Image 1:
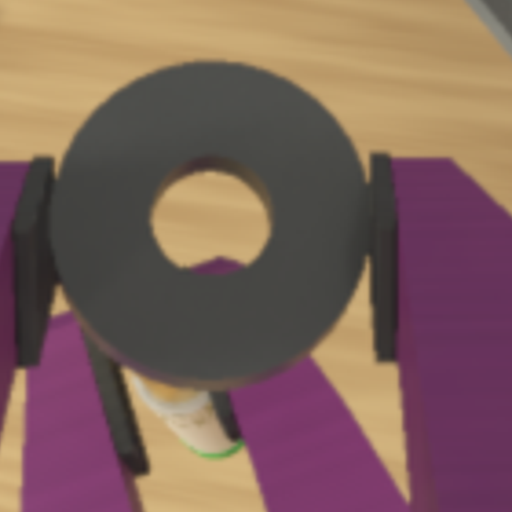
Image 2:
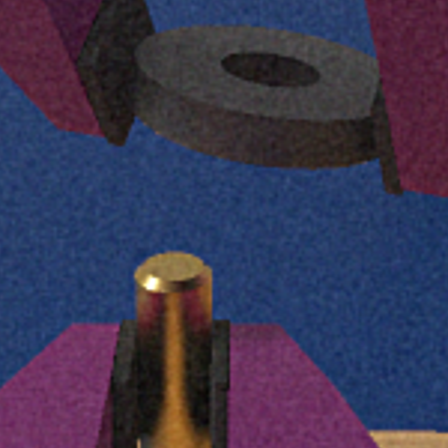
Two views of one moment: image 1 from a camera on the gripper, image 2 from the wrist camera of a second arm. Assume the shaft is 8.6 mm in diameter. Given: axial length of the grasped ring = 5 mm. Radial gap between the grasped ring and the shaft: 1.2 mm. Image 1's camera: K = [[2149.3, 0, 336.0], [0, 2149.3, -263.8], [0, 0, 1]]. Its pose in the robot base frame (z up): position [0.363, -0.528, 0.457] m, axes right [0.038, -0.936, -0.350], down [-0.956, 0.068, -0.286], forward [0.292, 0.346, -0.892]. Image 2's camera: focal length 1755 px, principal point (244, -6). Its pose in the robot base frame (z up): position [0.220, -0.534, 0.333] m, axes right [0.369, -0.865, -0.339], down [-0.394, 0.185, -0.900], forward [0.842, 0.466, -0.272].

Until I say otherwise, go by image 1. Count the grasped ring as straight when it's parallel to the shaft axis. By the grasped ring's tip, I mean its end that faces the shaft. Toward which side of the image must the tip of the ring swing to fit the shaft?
Right

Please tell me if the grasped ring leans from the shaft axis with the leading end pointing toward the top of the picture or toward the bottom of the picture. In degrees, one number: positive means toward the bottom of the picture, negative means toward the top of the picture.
5

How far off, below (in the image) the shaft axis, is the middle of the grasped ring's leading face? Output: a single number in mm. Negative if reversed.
-4.8

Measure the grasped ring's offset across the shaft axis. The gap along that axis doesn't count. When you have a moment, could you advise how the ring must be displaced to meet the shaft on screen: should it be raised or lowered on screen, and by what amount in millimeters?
Lowered, 4.8 mm

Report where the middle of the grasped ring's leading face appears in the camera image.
(209, 230)

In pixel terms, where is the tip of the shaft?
(133, 309)

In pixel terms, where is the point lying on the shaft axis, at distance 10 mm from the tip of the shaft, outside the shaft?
(121, 294)

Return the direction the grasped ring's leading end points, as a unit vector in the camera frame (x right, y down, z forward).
[-0.09, 0.46, 0.88]

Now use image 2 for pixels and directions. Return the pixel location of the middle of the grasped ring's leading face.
(263, 116)

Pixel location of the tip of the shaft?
(173, 266)

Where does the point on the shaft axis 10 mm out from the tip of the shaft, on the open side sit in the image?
(172, 184)

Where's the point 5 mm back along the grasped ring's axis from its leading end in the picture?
(270, 73)

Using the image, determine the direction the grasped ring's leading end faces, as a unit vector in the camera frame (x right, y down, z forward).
[-0.13, 0.95, 0.28]

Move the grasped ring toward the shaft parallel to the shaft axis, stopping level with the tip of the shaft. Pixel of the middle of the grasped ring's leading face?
(263, 259)

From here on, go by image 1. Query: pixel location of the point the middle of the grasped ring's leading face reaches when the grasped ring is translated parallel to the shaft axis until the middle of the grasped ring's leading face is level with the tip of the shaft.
(222, 260)
